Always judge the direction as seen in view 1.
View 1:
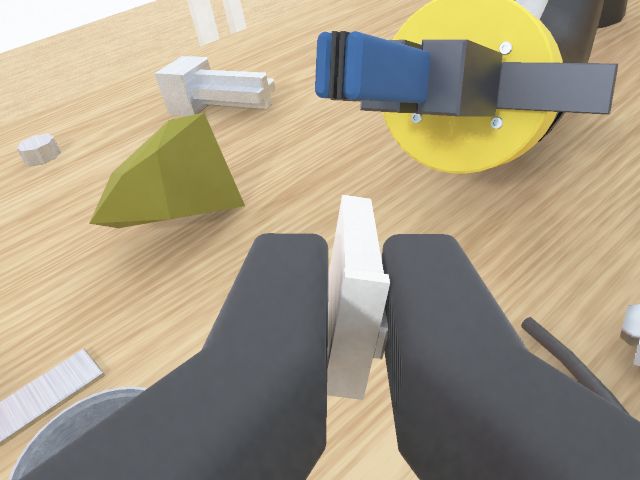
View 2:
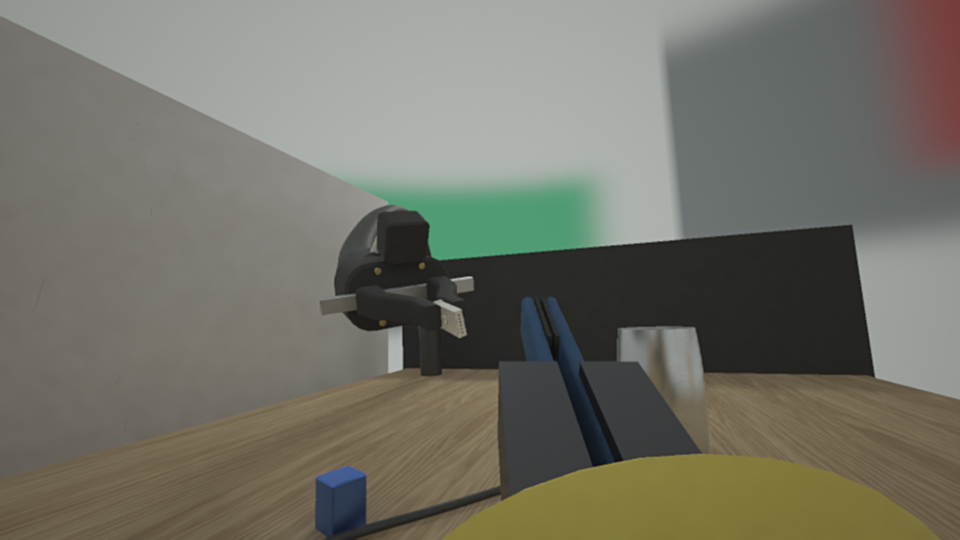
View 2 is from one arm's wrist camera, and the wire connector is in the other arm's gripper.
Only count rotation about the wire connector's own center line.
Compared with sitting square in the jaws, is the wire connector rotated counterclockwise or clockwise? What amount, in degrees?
clockwise, 9°
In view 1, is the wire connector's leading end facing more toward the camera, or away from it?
away
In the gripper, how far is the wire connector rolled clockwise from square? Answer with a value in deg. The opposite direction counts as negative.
9
